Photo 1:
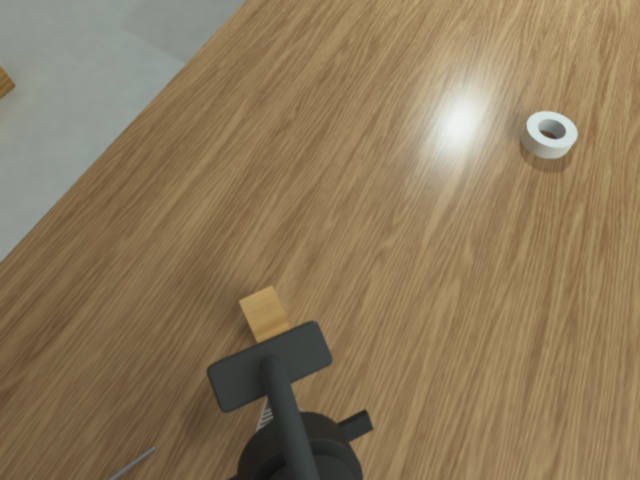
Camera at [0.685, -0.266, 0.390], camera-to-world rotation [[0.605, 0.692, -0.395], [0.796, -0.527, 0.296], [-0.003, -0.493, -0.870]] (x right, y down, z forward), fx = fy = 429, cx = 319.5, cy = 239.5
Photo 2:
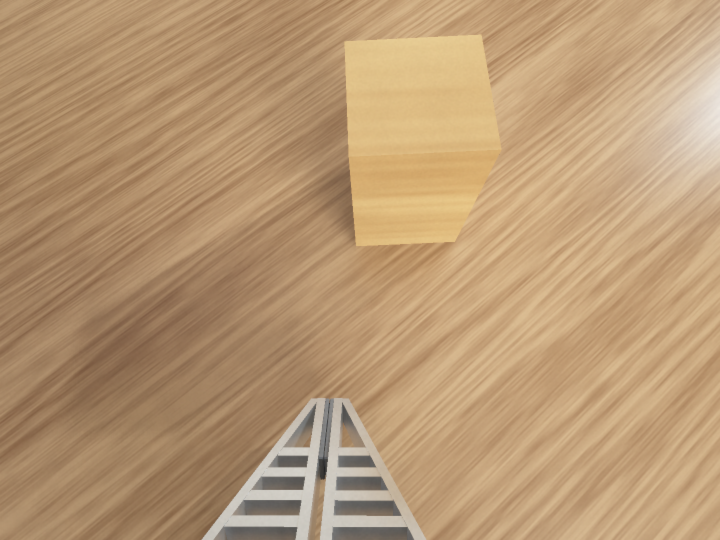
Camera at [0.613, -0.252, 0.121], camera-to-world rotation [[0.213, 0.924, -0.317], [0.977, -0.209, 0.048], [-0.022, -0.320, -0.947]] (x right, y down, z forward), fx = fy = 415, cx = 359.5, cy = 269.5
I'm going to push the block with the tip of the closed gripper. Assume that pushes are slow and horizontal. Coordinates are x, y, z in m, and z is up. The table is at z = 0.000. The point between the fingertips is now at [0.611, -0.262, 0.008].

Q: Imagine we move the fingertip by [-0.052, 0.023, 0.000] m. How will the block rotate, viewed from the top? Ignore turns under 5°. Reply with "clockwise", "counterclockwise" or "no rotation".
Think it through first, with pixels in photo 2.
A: The push goes from [330, 408] to [373, 213].
In photo 2, it goes mostly up.
The center of mass is at [408, 157]. Projected to the push's height, it's at [404, 187].
The push's line passes left of the center of mass.
Pushing up, left of the center of mass, turns it clockwise.
Answer: clockwise

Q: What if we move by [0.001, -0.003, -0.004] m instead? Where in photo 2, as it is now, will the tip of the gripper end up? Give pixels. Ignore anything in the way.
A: [322, 414]

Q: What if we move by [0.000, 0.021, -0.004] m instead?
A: [409, 390]
